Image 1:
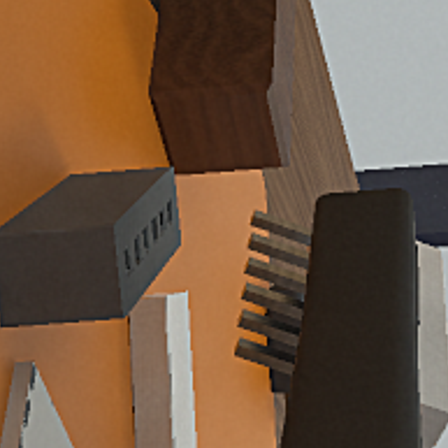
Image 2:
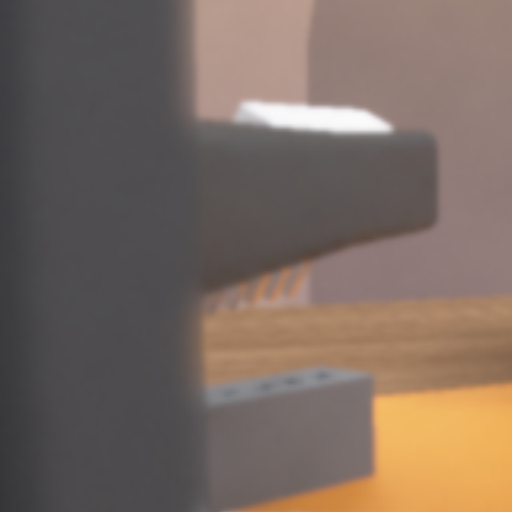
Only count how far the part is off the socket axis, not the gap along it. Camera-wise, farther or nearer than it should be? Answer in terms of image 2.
Nearer

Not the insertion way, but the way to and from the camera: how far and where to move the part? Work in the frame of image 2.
6.8 mm farther from the camera

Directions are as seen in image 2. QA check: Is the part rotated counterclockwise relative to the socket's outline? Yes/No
Yes

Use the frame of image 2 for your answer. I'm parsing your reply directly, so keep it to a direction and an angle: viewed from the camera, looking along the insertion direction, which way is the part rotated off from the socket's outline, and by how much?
counterclockwise 22°

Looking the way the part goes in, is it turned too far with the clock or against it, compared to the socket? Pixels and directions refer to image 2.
Against it

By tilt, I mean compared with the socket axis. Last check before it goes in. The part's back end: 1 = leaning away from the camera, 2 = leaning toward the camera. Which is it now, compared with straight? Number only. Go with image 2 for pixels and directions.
2

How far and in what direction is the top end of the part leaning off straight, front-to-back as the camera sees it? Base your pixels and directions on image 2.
15° toward the camera

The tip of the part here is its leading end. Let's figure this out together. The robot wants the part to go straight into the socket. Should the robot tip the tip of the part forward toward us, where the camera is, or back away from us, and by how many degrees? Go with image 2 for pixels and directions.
Forward toward us, 15 degrees.

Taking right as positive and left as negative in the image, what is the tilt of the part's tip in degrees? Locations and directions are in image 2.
-26°

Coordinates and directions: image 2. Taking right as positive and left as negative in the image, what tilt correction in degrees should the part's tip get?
26°

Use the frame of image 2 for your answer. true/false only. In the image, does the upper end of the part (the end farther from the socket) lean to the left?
false
